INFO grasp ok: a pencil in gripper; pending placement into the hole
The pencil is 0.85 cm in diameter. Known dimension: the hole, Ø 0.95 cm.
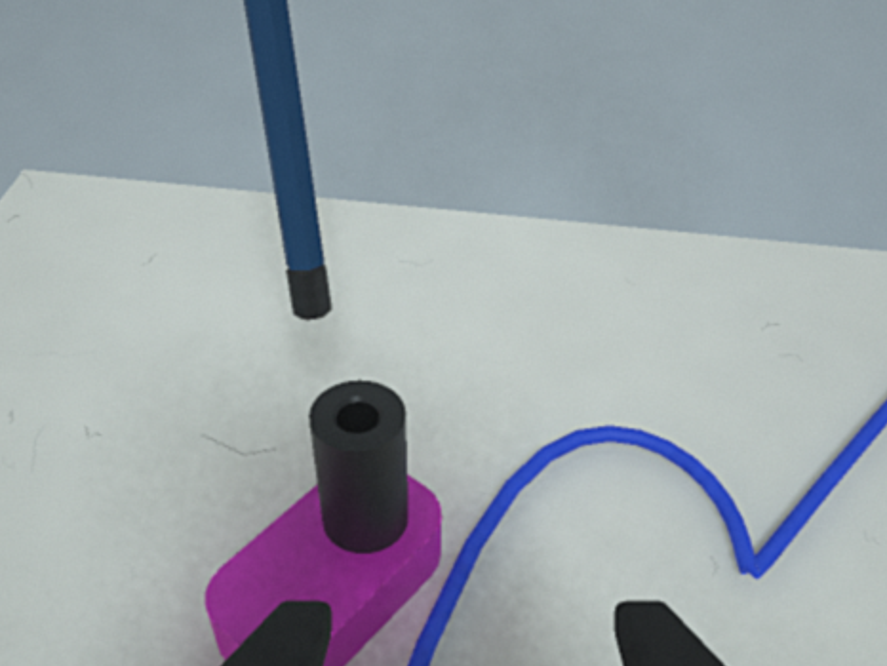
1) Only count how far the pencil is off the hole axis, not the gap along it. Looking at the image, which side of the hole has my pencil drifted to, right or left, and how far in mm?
Left, 7.5 mm
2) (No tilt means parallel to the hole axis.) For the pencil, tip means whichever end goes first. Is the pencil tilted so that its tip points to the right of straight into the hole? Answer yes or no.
yes
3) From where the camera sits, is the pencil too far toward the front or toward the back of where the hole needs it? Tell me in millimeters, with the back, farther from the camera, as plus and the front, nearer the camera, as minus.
+12.7 mm
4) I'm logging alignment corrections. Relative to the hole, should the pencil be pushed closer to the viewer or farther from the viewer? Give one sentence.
It should be pushed closer to the viewer.
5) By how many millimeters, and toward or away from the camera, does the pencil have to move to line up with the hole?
12.7 mm toward the camera.
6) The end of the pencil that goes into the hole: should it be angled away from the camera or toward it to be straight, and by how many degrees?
Away from the camera, 21.2°
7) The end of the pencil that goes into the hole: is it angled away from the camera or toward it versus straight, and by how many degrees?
Toward the camera, 21.2°
